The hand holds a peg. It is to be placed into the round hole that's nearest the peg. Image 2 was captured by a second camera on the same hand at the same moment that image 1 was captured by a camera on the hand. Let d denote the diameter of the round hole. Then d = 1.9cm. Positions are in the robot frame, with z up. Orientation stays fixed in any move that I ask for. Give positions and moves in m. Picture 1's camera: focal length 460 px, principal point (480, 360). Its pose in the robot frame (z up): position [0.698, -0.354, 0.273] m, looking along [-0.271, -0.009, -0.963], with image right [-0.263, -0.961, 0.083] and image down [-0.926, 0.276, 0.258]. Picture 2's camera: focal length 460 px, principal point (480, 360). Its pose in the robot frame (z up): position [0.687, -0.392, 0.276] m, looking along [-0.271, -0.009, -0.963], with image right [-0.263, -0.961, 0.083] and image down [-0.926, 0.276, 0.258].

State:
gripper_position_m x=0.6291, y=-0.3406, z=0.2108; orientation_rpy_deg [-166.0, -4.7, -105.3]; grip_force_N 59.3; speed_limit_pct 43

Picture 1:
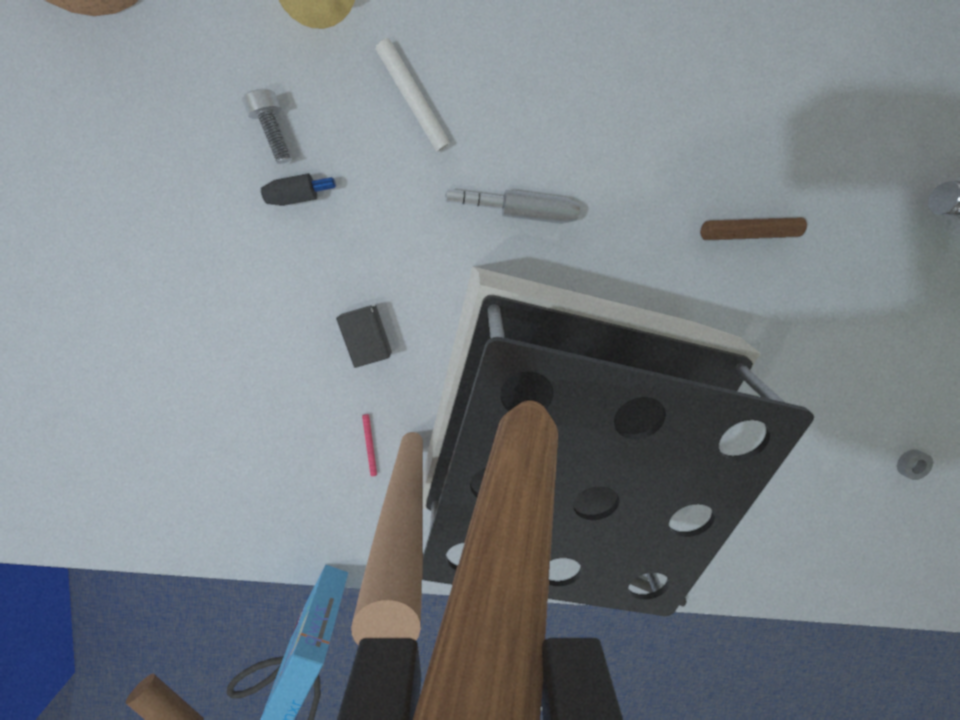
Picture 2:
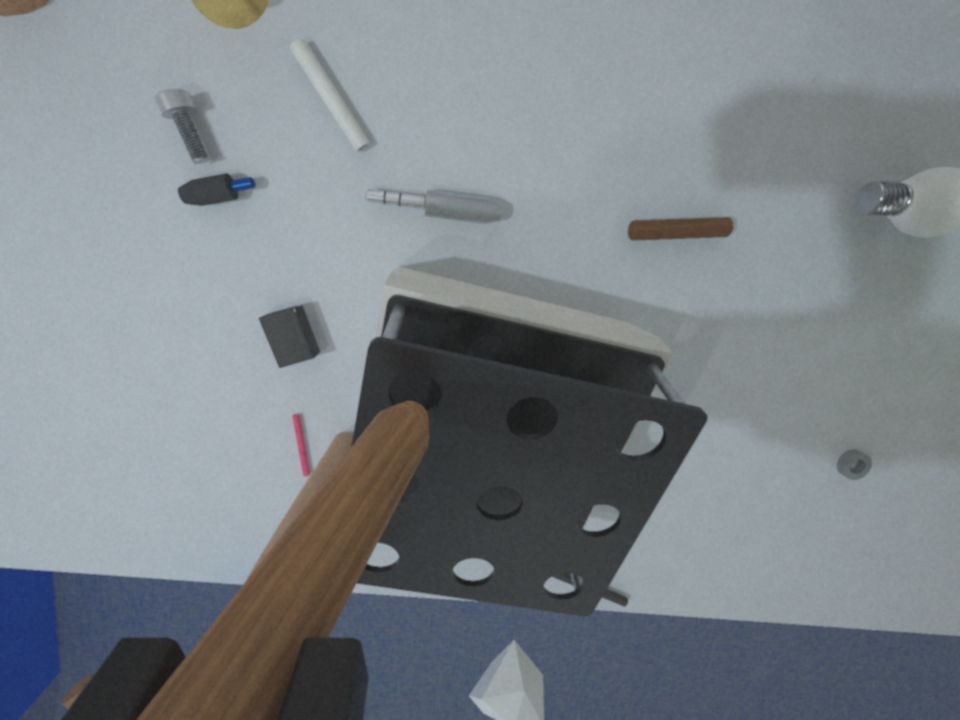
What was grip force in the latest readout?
59.3 N
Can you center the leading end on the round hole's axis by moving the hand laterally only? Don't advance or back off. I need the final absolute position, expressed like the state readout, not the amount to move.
x=0.6301, y=-0.3409, z=0.2110
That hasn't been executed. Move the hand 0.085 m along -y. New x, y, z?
x=0.6291, y=-0.4256, z=0.2108
